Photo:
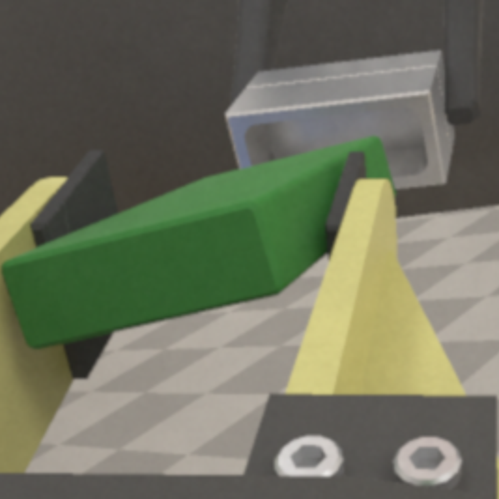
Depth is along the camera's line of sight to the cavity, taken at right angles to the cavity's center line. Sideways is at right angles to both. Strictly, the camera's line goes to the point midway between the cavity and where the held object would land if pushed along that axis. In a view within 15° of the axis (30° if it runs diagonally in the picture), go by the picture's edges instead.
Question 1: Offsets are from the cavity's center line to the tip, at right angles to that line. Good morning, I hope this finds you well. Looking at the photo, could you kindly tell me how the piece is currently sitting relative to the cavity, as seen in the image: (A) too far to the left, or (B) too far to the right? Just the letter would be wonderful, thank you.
A

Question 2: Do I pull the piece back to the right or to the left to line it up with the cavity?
right

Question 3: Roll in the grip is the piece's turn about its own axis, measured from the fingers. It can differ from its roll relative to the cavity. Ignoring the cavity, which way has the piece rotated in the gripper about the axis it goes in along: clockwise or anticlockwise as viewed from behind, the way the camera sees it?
anticlockwise

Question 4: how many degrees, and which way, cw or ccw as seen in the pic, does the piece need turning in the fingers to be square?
14.6° cw

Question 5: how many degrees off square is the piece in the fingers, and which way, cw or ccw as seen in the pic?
14.6° ccw

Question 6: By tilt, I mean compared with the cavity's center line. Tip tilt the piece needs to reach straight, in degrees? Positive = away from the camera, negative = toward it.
-10.0°

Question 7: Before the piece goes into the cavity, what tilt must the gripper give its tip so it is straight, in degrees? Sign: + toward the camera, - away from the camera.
+10.0°

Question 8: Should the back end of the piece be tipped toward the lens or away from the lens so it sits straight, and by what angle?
Away from the lens, 10.0°

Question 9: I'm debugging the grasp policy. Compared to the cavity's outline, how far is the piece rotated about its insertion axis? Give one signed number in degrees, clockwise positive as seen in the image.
-8.2°

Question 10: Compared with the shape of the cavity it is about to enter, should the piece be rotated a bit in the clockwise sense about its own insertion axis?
Yes

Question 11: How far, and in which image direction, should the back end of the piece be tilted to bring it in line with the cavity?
11.1° to the right

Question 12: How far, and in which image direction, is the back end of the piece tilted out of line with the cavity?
11.1° to the left

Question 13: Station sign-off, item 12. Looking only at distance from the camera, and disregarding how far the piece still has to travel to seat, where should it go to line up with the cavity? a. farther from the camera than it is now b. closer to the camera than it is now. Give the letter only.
a

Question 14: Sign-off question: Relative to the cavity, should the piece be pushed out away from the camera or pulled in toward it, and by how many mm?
Out away from the camera, 5.8 mm
